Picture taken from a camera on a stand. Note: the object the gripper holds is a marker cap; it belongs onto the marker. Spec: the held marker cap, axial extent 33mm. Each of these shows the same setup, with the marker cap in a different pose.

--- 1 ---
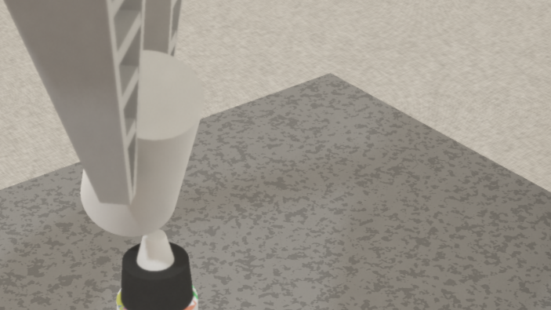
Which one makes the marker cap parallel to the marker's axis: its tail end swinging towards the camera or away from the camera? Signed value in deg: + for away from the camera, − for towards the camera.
27
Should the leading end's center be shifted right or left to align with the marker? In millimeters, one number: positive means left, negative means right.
-4
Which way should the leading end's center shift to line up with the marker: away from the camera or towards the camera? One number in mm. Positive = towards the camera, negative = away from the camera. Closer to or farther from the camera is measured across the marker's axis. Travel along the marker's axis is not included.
8

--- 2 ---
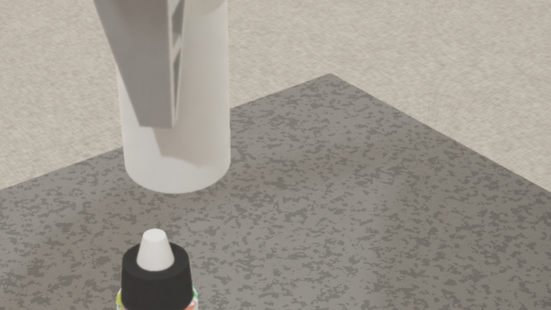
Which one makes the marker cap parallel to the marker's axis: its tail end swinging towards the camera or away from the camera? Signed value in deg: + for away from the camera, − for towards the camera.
6
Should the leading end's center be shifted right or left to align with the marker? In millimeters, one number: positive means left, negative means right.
5
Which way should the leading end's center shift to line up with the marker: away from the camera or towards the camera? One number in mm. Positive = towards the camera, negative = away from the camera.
-6

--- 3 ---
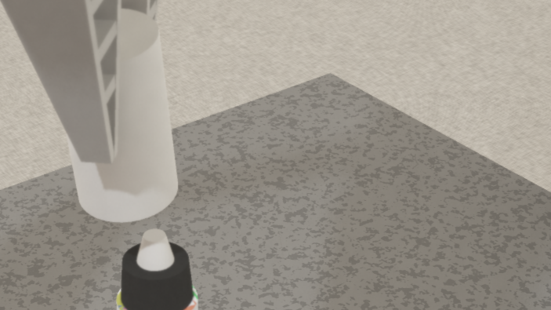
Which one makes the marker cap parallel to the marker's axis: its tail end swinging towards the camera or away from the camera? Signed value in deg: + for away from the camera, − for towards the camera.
6
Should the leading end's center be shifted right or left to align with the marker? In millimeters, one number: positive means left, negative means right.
-4
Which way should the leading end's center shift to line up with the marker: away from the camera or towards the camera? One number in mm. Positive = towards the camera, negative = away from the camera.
1

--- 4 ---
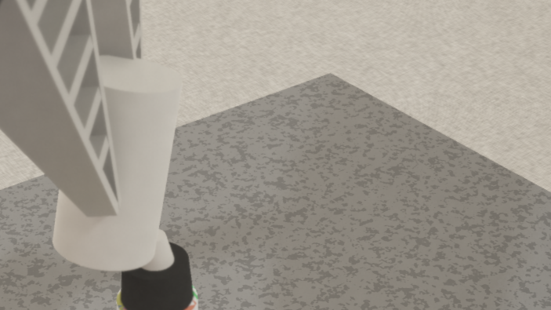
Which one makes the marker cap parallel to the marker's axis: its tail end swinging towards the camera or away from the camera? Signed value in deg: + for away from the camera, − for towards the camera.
-8
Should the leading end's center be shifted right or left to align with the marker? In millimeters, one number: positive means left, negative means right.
-9
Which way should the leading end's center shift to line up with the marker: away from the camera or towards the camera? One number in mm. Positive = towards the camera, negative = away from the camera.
-8

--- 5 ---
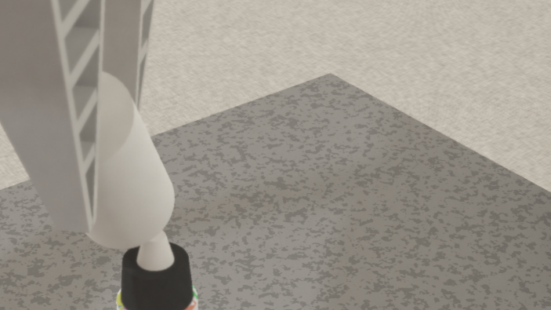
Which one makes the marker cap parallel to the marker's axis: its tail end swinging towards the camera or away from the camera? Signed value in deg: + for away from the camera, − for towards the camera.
32
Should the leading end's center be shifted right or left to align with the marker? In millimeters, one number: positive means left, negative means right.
-5
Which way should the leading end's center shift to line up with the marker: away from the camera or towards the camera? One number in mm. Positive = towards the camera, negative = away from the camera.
0
